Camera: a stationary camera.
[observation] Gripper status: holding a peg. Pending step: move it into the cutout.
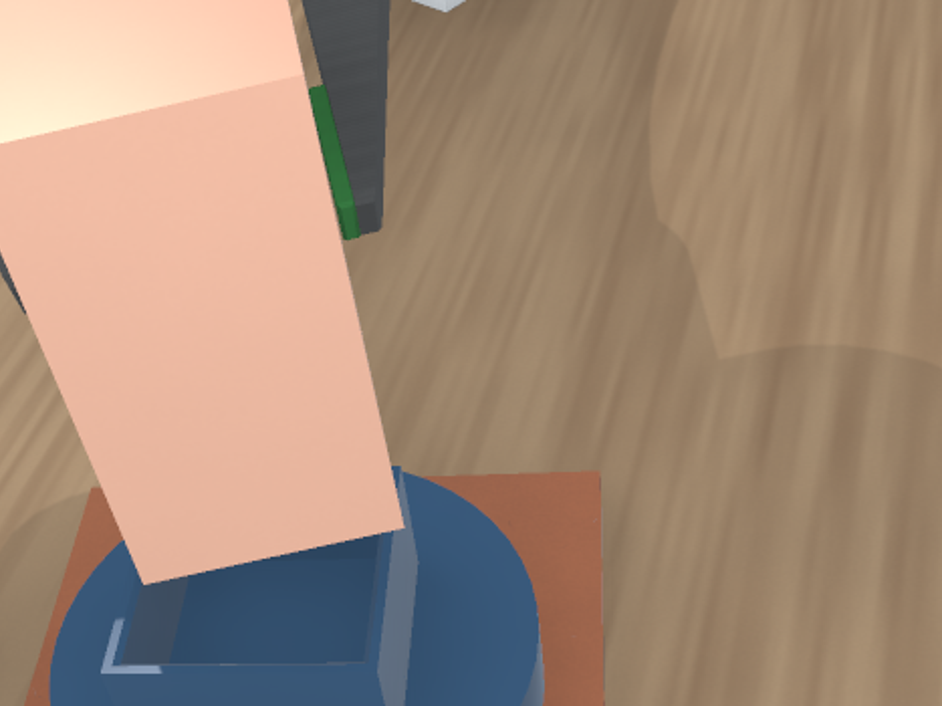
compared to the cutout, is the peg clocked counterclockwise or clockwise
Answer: counterclockwise
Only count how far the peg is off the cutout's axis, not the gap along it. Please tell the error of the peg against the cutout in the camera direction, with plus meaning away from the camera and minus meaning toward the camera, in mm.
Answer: -2 mm
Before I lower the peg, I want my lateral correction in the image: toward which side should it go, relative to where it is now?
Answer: The left.
